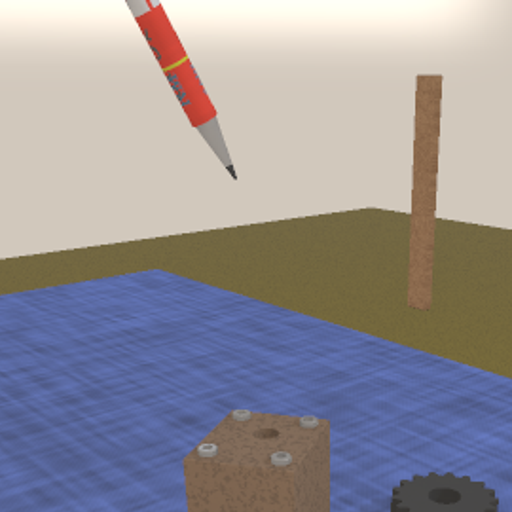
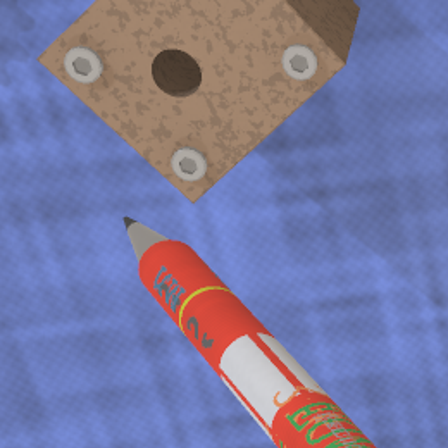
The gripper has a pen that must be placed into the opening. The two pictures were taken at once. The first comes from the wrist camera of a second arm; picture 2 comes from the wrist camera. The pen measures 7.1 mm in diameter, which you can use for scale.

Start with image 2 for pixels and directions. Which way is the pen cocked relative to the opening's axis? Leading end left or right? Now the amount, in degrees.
left, 27°
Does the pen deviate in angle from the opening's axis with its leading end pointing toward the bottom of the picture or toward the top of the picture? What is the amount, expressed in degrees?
up, 5°
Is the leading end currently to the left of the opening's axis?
no
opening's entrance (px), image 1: x=266, y=433
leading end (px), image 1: x=236, y=179
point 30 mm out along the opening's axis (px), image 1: x=262, y=340
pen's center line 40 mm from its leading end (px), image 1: x=155, y=25
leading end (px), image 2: x=126, y=218
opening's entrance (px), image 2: x=176, y=73
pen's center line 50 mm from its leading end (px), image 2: x=276, y=391
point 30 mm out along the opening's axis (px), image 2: x=143, y=121
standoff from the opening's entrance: 75.4 mm
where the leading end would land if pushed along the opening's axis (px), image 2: x=212, y=72
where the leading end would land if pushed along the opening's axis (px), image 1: x=249, y=438
